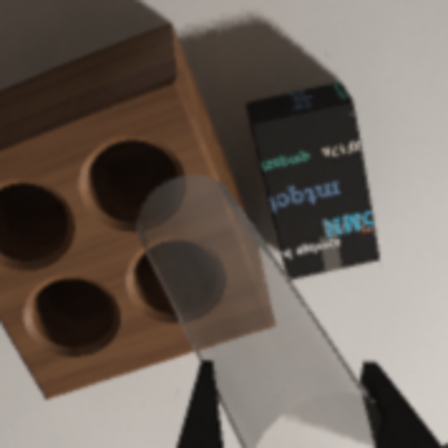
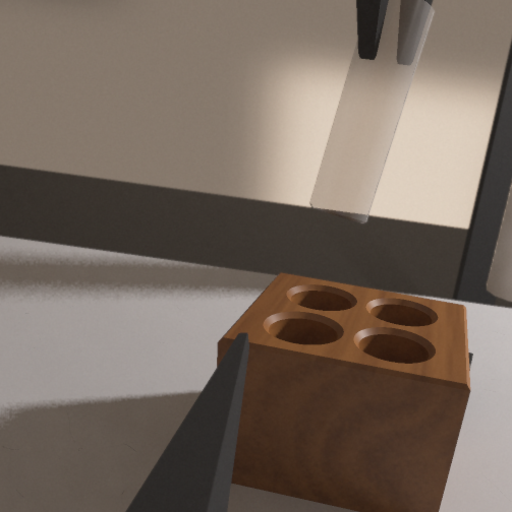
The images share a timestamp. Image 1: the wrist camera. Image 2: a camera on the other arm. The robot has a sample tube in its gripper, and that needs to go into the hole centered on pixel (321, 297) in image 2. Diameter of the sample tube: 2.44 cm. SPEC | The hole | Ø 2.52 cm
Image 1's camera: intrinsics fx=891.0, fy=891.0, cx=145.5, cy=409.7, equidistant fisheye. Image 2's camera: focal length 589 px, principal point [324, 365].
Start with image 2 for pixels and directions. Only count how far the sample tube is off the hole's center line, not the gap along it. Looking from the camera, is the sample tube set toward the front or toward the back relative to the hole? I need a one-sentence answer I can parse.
It is set toward the back.
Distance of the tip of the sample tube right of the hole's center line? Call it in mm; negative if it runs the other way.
2
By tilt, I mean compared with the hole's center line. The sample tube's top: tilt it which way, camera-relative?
Toward the camera.
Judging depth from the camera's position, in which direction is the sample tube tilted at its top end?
Away from the camera's position
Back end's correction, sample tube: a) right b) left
b
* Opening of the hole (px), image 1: [132, 185]
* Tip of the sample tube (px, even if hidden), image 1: [185, 218]
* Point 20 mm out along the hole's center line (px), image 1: [131, 217]
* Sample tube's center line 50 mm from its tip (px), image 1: [258, 342]
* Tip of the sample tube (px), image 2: [337, 215]
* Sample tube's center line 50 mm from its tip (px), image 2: [376, 87]
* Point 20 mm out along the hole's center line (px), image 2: [327, 249]
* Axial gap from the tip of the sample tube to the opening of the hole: 31 mm
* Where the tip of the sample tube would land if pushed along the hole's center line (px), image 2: [328, 286]
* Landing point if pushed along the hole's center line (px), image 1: [181, 167]
